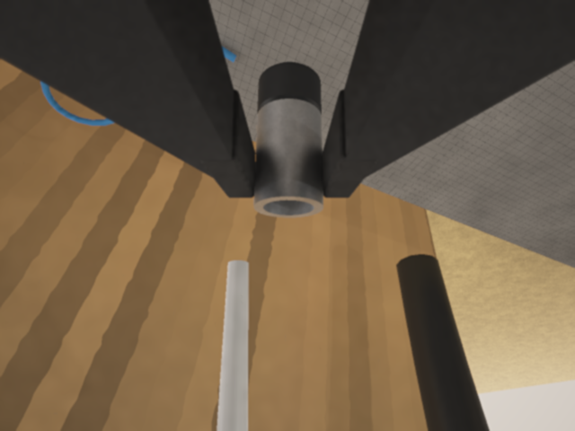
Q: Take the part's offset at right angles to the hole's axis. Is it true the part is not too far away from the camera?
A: No

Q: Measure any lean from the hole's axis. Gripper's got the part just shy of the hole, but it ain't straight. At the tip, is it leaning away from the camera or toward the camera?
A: Away

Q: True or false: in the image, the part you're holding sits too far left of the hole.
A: True

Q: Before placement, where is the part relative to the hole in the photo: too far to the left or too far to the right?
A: It's too far to the left.
